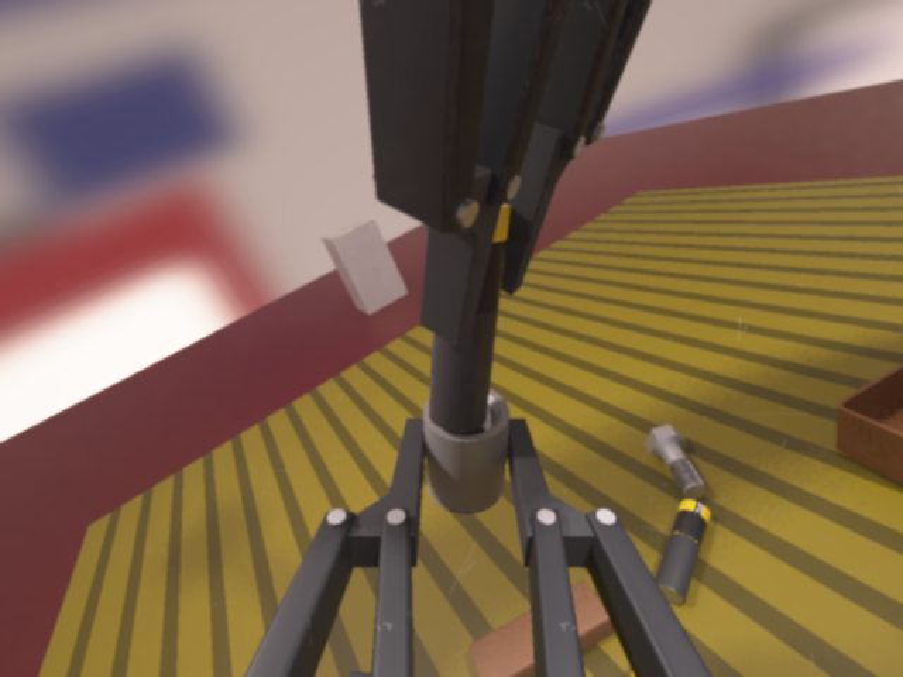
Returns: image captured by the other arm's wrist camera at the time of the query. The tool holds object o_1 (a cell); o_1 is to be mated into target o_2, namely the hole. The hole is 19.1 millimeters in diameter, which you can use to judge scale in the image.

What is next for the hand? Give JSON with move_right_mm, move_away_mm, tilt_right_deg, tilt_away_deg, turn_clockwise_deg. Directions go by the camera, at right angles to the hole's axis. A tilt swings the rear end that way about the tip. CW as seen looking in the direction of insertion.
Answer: {"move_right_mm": 2.8, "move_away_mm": 4.2, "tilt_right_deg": -4, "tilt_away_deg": -8, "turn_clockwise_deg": 0}
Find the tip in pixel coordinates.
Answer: (457, 415)
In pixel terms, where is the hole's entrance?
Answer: (466, 410)
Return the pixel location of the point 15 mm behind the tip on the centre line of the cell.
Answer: (460, 373)
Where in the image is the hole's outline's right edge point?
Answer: (495, 410)
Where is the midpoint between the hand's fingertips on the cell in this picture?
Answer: (474, 303)
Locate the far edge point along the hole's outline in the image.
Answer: (466, 392)
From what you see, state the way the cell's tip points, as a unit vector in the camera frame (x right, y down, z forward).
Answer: [-0.06, 0.92, 0.40]
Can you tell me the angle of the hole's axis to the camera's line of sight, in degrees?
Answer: 49
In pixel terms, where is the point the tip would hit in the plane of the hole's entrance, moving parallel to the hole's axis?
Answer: (457, 419)
